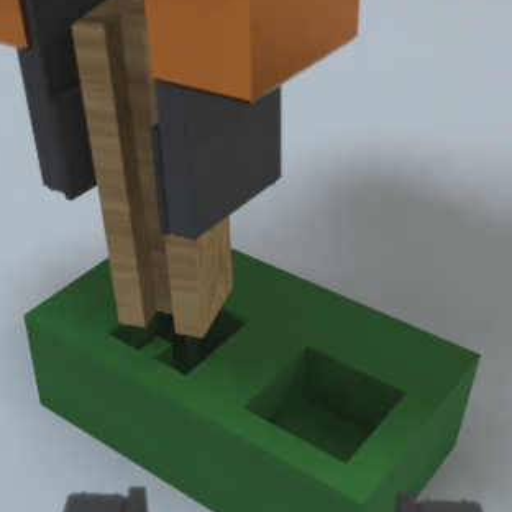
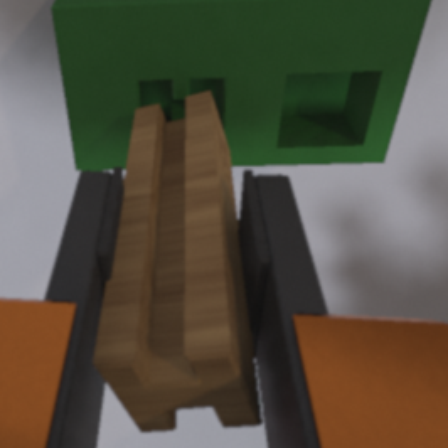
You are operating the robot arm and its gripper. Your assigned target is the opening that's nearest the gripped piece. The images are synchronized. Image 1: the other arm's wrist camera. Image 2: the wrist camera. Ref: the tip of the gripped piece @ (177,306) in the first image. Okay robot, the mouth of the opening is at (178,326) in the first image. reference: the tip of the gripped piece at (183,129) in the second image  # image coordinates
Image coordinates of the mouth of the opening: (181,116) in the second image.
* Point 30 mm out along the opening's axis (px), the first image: (173,180)
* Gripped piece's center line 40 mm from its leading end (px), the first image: (154,87)
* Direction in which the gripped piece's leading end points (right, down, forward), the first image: [0.08, 0.78, 0.62]
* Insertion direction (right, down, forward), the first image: [0.02, 0.75, 0.66]
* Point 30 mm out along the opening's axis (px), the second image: (194,221)
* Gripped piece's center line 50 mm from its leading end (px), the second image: (180,385)
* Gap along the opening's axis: 5 mm
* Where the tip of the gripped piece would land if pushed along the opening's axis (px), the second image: (182,116)
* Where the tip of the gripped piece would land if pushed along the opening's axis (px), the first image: (178,327)
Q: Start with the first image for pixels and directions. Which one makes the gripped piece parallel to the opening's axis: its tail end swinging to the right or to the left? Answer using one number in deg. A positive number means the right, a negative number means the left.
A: 3
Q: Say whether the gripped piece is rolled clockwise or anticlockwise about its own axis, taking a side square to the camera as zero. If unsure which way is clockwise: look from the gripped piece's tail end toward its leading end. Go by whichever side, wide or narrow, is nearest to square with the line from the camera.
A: Clockwise
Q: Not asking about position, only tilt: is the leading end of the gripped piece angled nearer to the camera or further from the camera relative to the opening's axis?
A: Nearer
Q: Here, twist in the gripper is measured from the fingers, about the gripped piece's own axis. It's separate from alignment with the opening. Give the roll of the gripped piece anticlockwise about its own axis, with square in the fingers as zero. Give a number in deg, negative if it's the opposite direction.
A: 17
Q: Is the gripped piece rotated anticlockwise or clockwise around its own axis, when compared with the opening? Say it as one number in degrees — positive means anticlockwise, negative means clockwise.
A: 17
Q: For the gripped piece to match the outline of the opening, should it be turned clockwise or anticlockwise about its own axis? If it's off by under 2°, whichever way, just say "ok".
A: Clockwise
